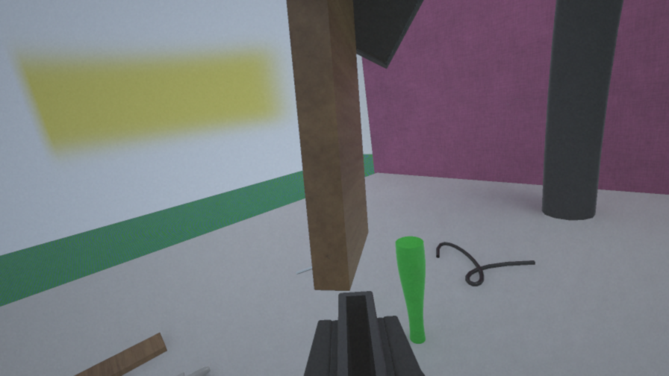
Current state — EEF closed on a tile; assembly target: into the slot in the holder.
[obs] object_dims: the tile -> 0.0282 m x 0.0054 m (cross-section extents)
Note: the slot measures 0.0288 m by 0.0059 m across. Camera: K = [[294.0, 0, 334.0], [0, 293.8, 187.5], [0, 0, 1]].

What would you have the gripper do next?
Swing the tile's tail end 6.9 degrees to the near side, pivoting on its tip. Twist it 10.1 degrees counterclockwise, as seen from its tail end. Shift the tile 1 mm right and 12 mm to the far side. Then slide it straight in.
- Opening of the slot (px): (358, 330)
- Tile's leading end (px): (347, 255)
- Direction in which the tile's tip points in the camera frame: [0.08, 0.99, 0.14]
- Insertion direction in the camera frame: [0.09, 0.96, 0.26]
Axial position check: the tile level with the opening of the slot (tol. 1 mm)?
No
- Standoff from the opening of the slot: 27 mm
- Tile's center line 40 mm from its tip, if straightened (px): (328, 26)
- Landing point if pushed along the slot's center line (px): (357, 369)
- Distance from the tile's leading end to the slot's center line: 12 mm
